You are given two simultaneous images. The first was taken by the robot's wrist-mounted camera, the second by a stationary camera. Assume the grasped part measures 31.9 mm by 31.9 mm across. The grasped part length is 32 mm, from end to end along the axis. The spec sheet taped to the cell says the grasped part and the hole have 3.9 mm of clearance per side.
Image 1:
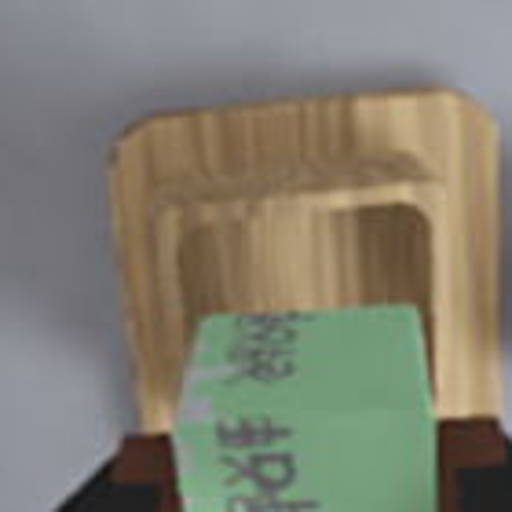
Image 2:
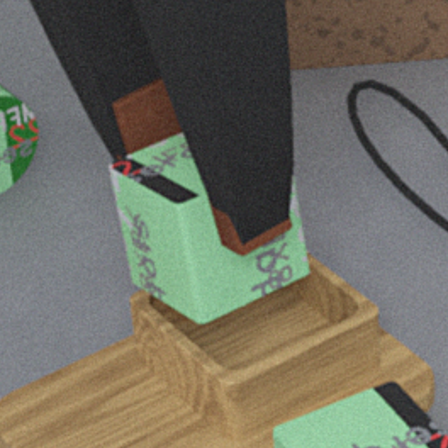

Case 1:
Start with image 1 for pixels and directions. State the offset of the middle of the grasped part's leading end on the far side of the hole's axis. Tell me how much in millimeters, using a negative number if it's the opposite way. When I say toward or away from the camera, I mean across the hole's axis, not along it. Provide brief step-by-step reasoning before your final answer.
Image 1: leading end at [315, 405], hole at [311, 331]
Image 2: leading end at [220, 277], hole at [253, 303]
Let g be the gap along the axis, d the offset away from image 1's camera, and s the offset to the right in image 1
s ≈ -3.1 mm
In image 1 it looks 10.8 mm out along the axis: 0.43 g + 0.9 d + 0.02 s = 10.8
In image 2 it looks 6.8 mm out along the axis: 0.8 g - 0.42 d - 0.43 s = 6.8
Solving: g = 10.5 mm, d = 7.0 mm
So: 7.0

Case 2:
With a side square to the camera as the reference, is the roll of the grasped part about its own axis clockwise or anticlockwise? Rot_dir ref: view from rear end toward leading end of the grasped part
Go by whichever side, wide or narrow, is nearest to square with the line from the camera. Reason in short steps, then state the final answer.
Across its leading end, its midline runs from [210, 410] to [420, 399]
Square to the camera, that would run from [209, 401] to [420, 408]
So it's rolled about 6° anticlockwise
So: anticlockwise

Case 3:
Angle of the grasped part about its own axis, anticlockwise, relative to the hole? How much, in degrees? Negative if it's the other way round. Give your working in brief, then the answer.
Across its leading end, its midline runs from [210, 410] to [420, 399]
Matched to the hole, that would run from [210, 410] to [420, 399]
So it's rolled about 0°
So: 0

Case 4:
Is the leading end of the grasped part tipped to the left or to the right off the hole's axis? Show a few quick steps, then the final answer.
Leading end at [315, 405]
20 mm back along its center line: [312, 475]
If it were straight, that would be at [336, 474]
The difference has a component of 23.4 px to the left
At about 7.41 px/mm, that's 23.4 / 7.41 = 3.2 mm
Its rear end leans asin(3.2 / 20) = 9° that way, so its leading end points to the right
So: right

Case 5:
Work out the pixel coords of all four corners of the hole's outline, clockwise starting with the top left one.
[171, 226], [430, 197], [436, 423], [199, 454]

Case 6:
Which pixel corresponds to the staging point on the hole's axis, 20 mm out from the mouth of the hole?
[332, 389]

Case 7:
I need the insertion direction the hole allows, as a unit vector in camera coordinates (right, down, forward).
[-0.13, -0.28, 0.95]

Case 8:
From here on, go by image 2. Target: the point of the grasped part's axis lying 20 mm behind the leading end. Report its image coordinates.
[207, 203]

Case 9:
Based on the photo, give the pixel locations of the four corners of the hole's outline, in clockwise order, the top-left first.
[140, 297], [272, 235], [367, 309], [231, 376]

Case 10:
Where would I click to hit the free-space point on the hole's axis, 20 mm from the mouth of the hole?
[247, 236]

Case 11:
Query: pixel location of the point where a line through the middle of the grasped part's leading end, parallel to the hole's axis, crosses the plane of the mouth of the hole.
[224, 312]

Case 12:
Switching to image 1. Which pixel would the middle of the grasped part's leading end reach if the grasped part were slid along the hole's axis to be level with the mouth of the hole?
[305, 374]
